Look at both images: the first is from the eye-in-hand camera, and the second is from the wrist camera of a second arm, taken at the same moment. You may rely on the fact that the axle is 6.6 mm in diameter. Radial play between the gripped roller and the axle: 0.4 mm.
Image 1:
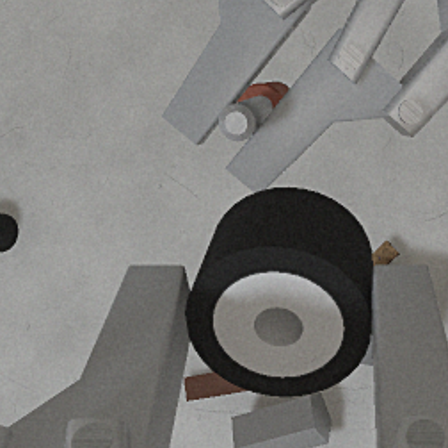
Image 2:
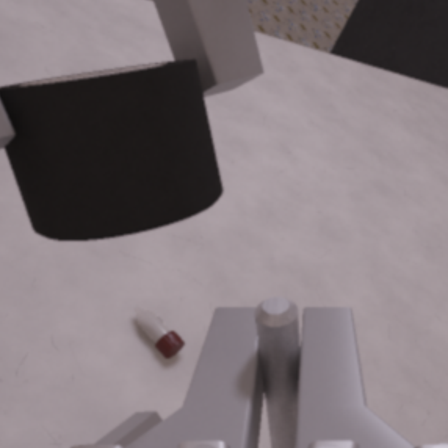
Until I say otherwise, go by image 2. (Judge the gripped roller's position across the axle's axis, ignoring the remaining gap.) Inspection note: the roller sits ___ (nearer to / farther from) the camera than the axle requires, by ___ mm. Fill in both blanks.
Farther from, 16.1 mm
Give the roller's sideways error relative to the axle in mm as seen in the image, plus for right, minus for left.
-18.3 mm
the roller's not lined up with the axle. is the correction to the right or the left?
to the right
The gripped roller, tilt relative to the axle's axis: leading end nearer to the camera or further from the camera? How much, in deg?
18° nearer
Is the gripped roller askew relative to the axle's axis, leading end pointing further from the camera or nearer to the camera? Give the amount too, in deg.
18° nearer
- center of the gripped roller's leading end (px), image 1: x=292, y=258
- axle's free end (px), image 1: x=236, y=123
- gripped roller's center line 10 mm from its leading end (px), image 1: x=285, y=290
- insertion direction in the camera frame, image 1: [-0.08, -0.27, 0.96]
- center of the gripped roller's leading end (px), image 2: x=132, y=211
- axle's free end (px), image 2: x=275, y=305
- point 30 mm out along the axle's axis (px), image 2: x=258, y=114
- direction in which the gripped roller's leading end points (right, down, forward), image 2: [0.12, 0.90, 0.42]
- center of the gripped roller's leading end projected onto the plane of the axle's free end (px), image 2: x=146, y=261
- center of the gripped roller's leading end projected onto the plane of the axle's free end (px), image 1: x=293, y=245
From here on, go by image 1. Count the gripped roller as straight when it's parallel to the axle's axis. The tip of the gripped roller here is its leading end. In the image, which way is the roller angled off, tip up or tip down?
Tip up
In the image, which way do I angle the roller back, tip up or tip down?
Tip down
